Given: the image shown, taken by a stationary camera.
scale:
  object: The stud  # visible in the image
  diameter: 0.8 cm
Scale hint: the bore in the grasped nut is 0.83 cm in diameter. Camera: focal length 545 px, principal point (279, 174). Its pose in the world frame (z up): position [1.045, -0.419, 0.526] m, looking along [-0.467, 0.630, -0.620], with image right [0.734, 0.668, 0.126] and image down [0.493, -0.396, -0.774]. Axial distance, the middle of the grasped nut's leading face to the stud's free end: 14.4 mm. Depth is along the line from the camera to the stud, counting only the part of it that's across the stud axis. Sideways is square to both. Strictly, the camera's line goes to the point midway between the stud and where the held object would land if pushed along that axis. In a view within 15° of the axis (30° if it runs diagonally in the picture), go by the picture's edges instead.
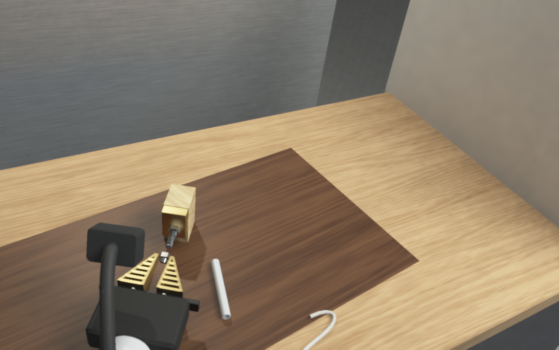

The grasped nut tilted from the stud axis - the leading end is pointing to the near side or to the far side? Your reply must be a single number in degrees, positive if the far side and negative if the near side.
0
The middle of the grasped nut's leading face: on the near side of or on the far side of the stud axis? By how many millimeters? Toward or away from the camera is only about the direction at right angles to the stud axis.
Far side, 0.1 mm
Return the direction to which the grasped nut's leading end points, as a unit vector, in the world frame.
[-0.60, 0.80, 0.00]
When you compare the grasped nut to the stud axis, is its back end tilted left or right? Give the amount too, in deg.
0°
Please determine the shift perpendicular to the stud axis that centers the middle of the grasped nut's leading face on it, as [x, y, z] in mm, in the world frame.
[0.1, 0.0, 0.1]
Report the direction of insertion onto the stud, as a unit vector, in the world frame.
[-0.60, 0.80, 0.00]
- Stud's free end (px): (168, 247)
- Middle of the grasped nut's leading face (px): (165, 255)
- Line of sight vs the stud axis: 48°
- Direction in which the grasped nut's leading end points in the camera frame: [0.09, -0.61, 0.78]
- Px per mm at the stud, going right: 0.8
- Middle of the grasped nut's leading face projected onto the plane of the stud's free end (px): (168, 247)
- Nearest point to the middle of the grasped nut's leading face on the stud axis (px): (165, 255)
